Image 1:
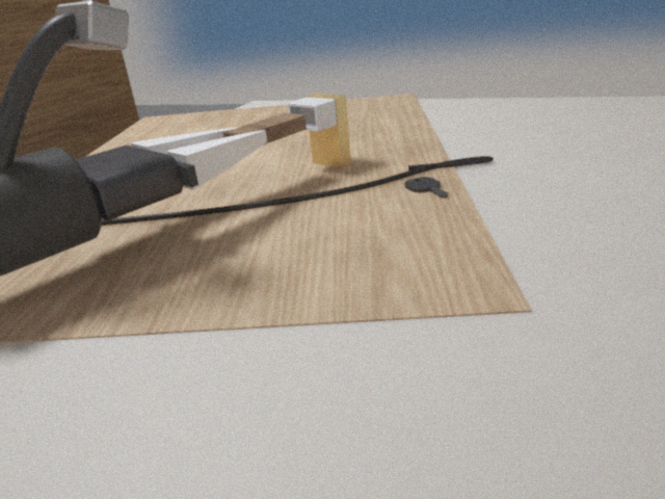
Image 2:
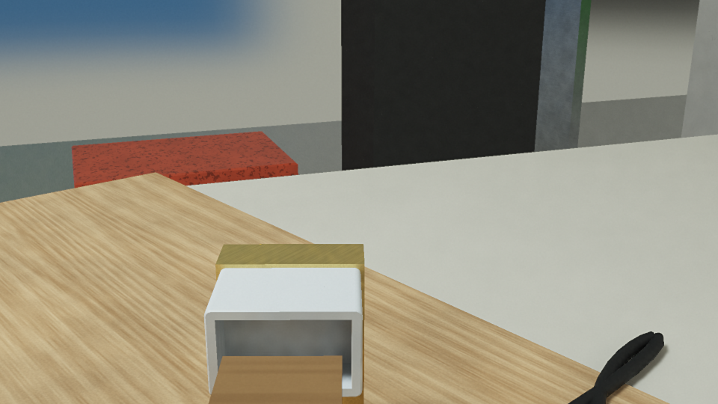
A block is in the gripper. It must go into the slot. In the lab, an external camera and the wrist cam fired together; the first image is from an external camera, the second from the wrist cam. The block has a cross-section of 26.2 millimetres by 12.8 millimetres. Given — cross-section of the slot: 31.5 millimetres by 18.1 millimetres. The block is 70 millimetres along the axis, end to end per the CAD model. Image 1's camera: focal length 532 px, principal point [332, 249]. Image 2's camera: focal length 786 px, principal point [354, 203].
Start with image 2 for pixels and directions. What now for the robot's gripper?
It's lined up and straight, so guide it straight in.
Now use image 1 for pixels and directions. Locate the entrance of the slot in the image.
[302, 117]
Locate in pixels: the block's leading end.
[295, 120]
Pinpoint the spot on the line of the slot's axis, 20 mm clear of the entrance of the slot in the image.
[286, 122]
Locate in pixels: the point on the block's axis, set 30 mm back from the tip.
[270, 129]
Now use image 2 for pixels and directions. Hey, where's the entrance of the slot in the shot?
[284, 355]
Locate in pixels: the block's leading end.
[283, 380]
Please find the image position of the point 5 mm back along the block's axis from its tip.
[281, 392]
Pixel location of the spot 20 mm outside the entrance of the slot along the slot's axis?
[277, 402]
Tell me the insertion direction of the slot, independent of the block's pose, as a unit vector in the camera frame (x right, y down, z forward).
[-0.01, -0.31, 0.95]
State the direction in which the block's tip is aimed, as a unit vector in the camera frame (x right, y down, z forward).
[-0.01, -0.32, 0.95]
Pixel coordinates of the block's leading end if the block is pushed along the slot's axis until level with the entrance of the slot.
[286, 358]
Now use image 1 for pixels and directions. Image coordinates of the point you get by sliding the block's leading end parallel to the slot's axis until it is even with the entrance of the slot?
[303, 118]
